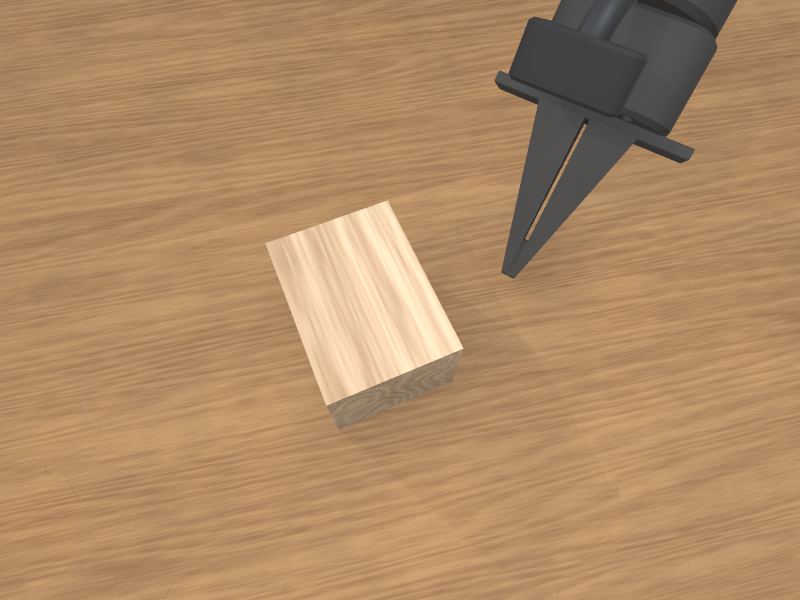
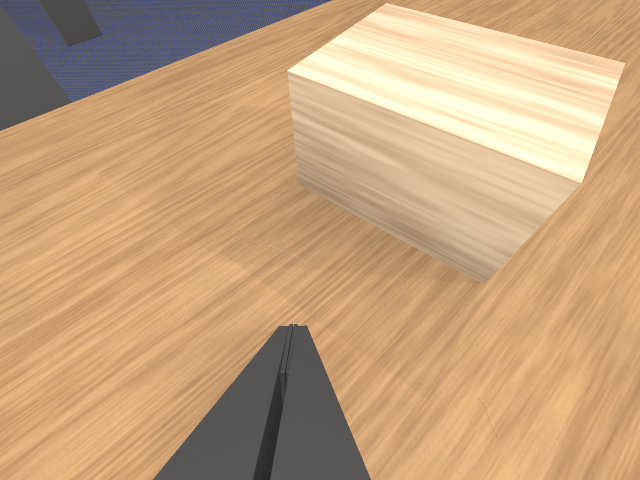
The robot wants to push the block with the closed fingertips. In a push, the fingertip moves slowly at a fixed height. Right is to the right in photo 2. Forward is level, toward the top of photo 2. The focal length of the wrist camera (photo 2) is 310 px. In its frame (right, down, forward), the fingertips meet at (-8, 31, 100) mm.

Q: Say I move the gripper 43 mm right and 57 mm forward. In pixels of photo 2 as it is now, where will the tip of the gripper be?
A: (401, 201)

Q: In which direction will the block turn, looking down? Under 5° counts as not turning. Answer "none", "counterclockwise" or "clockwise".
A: none
